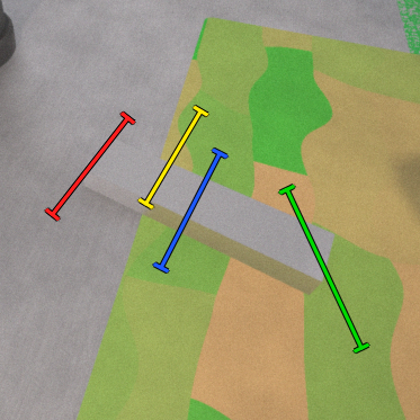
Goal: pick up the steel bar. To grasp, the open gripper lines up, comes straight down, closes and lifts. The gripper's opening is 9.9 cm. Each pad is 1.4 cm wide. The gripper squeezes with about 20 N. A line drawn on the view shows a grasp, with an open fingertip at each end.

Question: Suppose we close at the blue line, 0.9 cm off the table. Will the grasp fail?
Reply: No
